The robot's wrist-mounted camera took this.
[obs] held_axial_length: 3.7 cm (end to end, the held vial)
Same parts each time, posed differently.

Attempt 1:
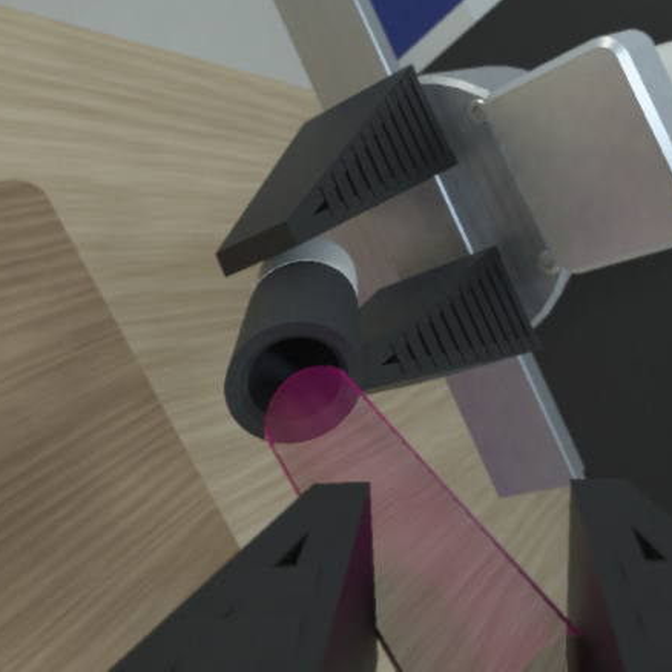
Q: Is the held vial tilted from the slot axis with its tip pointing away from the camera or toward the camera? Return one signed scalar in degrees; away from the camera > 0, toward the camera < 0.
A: 5

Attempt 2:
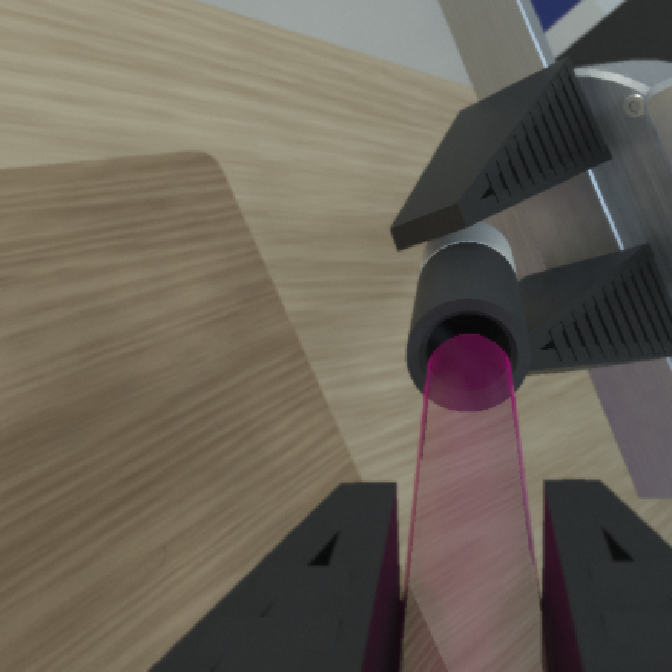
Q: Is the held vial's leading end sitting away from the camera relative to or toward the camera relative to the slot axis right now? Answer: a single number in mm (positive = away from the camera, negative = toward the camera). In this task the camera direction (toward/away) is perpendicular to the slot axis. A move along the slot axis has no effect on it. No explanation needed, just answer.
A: -0.2
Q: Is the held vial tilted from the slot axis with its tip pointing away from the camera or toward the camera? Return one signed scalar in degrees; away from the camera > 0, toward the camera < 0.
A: 0

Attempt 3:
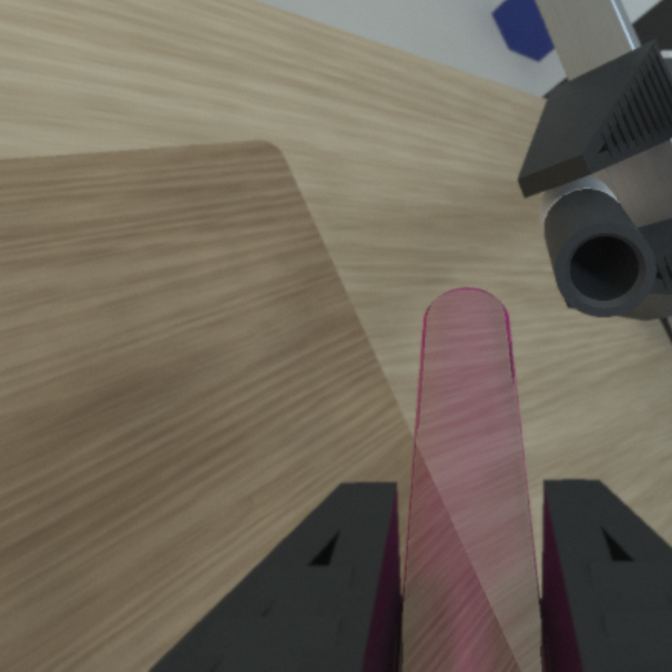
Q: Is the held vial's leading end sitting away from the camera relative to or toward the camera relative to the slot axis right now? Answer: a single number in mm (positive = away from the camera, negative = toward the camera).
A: -8.3
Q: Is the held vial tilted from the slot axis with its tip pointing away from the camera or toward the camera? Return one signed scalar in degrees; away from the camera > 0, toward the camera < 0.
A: -14
